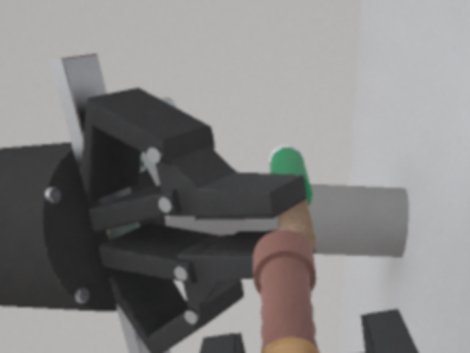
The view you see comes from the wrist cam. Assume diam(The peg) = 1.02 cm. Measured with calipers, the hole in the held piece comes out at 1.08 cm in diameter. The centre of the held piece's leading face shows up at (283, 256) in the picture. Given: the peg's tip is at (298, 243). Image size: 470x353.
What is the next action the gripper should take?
Swing the held piece's tail end 12 degrees nearer to the camera, pivoting on its leading end. Move the held piece 4.2 mm to the right. Then push it straight on.

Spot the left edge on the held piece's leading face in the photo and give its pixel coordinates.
(253, 259)

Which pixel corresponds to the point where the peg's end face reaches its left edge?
(286, 244)

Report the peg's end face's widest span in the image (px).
24

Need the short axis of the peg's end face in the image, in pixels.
23

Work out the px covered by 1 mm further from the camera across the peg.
3.5

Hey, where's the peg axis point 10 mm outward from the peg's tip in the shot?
(299, 253)

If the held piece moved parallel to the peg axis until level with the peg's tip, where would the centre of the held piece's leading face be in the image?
(282, 244)

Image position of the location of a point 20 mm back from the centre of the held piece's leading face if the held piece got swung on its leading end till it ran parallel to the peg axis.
(285, 280)
